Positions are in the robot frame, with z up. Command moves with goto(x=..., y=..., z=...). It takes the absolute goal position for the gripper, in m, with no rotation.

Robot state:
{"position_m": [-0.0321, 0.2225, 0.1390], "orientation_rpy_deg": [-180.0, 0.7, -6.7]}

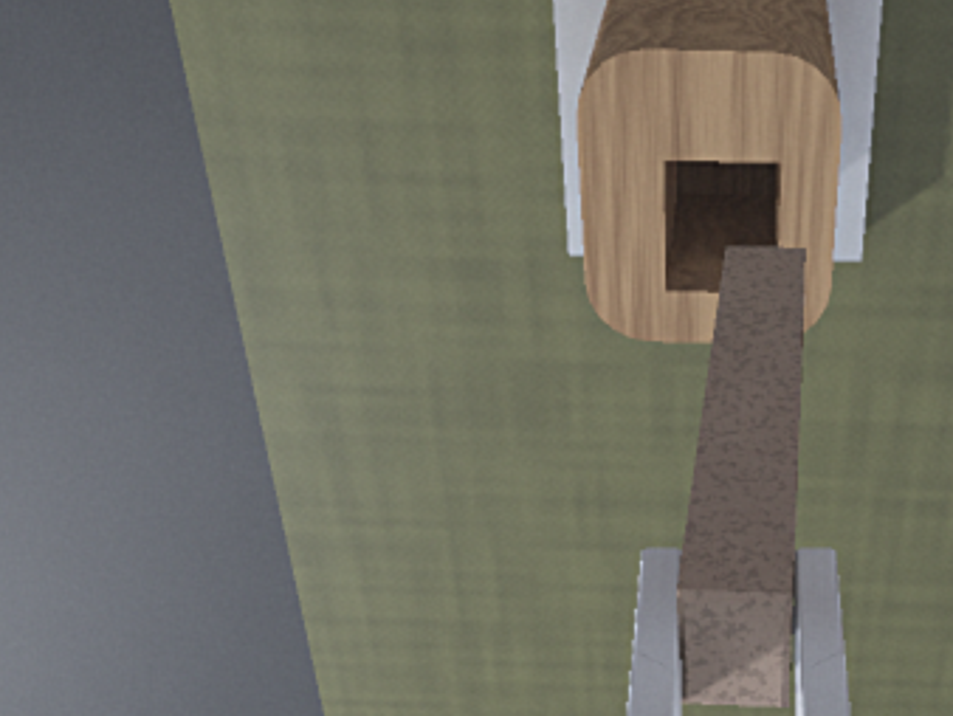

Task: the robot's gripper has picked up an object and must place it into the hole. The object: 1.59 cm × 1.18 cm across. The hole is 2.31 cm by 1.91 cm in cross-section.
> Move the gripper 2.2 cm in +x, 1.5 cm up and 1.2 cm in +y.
goto(x=-0.0101, y=0.2345, z=0.1540)
